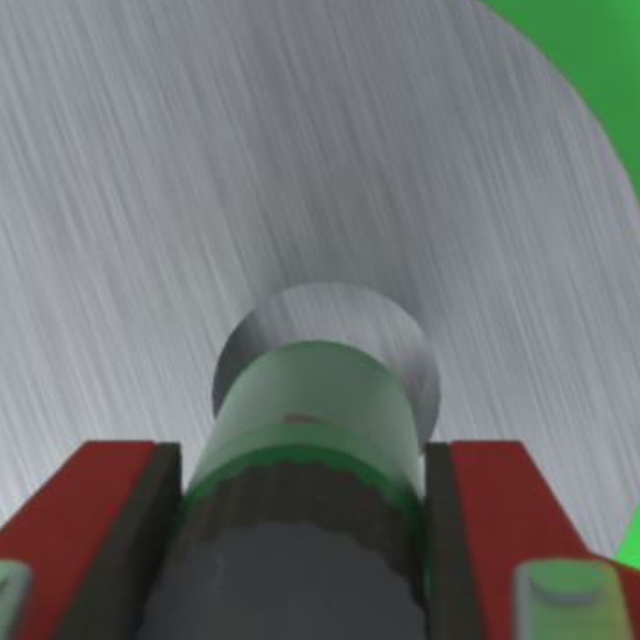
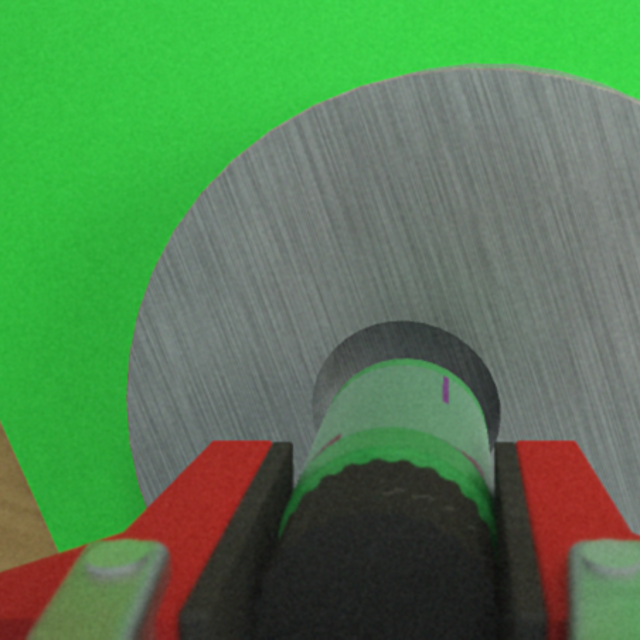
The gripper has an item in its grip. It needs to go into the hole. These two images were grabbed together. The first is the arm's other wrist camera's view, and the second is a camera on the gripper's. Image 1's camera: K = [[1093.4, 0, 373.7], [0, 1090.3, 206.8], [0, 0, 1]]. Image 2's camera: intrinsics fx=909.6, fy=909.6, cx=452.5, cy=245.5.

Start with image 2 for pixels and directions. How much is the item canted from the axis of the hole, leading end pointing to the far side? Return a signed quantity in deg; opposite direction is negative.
6
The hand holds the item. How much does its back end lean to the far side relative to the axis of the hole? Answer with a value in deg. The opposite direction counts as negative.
-6
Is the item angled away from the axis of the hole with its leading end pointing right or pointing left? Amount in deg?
left, 3°
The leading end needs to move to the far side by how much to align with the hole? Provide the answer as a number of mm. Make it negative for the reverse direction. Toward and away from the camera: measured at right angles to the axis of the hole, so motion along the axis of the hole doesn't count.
1.9
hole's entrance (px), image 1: (327, 395)
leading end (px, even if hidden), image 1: (317, 429)
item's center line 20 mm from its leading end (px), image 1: (307, 498)
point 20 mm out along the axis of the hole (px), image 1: (335, 437)
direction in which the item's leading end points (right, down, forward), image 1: [0.00, -0.14, 0.99]
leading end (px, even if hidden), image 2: (405, 433)
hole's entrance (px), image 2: (405, 411)
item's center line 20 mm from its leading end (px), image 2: (397, 491)
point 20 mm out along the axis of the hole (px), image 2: (385, 471)
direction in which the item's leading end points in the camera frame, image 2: [0.00, -0.14, 0.99]
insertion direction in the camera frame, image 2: [0.08, -0.22, 0.97]
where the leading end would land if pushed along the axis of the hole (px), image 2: (415, 403)
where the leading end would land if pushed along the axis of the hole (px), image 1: (315, 407)
